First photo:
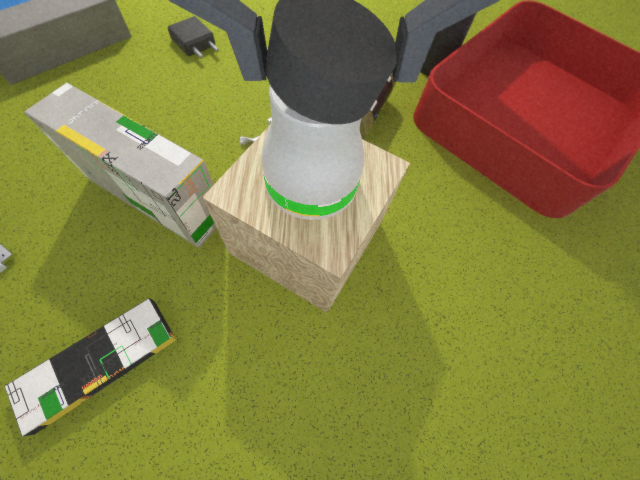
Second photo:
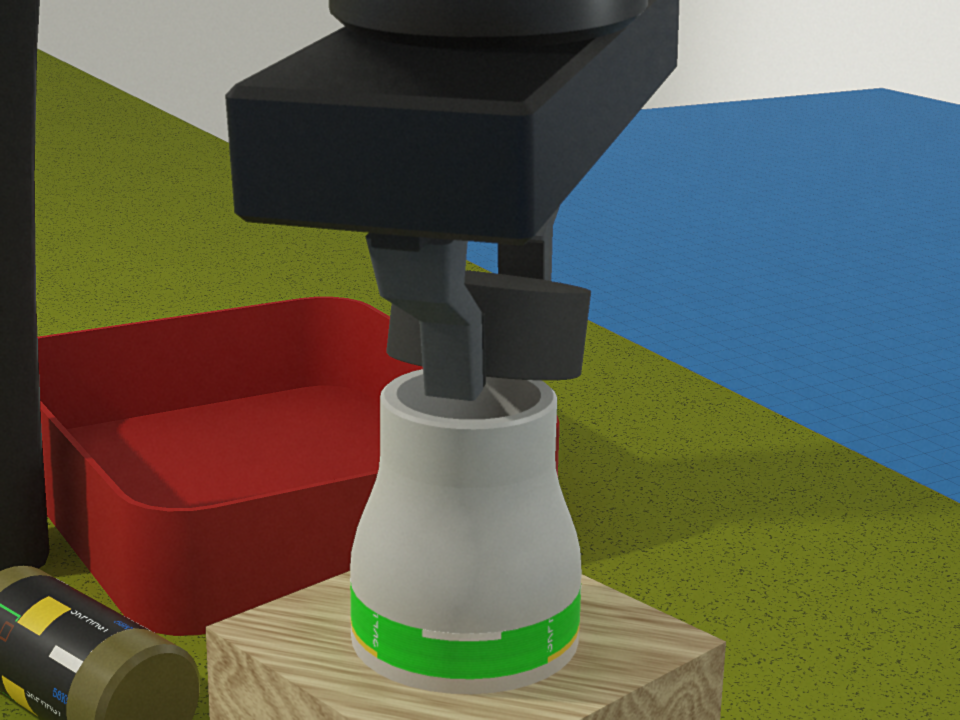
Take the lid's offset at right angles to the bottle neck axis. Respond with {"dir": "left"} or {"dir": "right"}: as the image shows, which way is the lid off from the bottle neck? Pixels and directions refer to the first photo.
{"dir": "right"}
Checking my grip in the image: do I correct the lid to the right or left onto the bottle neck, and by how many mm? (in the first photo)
Left, 1.3 mm
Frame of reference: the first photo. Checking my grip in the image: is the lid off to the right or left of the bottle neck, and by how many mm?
Right, 1.3 mm
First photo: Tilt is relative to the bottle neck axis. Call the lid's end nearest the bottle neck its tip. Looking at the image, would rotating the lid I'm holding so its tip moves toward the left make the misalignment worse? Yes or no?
Yes
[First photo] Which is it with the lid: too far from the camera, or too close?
Too close to the camera, 3.1 mm.
